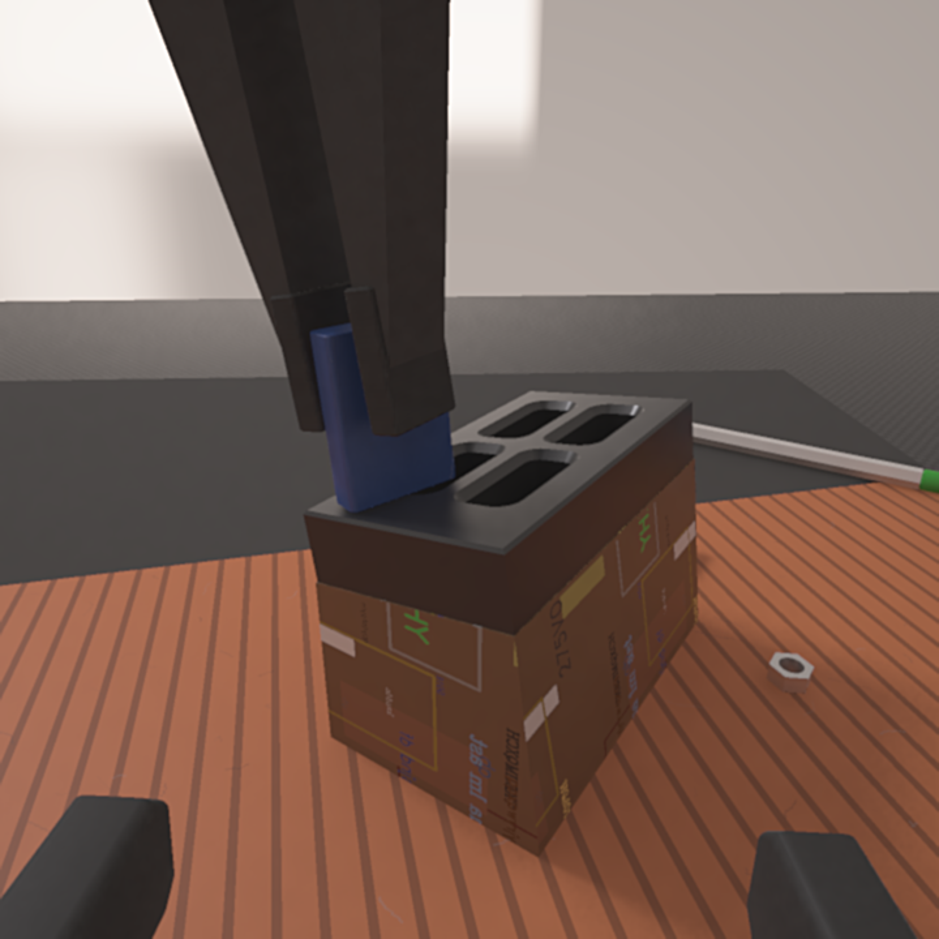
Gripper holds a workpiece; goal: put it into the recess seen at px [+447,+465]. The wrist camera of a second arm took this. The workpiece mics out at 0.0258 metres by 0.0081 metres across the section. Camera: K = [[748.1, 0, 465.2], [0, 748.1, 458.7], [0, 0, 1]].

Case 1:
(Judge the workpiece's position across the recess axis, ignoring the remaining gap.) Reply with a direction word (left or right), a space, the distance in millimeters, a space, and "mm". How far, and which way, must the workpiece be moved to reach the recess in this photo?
right 12 mm

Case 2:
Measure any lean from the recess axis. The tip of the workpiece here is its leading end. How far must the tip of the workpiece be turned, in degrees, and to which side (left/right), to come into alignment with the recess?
2 degrees, right

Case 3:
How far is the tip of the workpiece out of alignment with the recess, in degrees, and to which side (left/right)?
2 degrees, left

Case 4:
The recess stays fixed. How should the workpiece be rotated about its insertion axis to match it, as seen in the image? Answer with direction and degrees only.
counterclockwise 19 degrees

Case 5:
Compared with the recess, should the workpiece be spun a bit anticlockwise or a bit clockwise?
anticlockwise

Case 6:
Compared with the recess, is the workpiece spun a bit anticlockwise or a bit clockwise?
clockwise

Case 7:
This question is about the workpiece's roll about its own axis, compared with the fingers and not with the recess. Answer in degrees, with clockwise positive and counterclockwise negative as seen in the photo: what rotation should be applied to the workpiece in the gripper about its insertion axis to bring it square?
-19°

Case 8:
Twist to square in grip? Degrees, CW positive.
-19°

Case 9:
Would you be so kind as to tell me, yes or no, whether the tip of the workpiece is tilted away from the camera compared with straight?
Yes

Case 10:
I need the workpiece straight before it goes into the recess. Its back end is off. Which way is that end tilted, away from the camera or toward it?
Toward the camera.

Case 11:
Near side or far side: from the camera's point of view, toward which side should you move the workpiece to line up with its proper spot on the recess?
Far side

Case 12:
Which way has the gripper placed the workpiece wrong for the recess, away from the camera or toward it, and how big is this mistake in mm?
Toward the camera, 12 mm.
